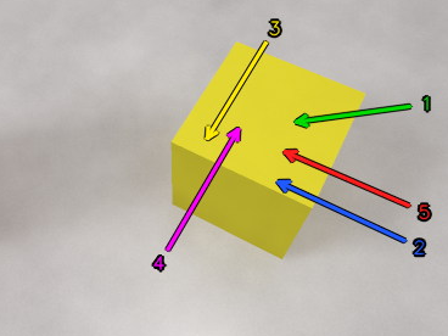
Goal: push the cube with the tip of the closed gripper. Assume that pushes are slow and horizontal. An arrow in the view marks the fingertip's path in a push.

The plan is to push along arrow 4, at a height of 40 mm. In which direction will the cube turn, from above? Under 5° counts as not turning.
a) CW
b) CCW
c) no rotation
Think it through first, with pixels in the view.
The push goes from (167, 249) to (238, 129).
In the view, it goes mostly up.
The center of mass is at (260, 154). Projected to the push's height, it's at (265, 137).
The push's line passes left of the center of mass.
Pushing up, left of the center of mass, turns it clockwise.
Answer: a
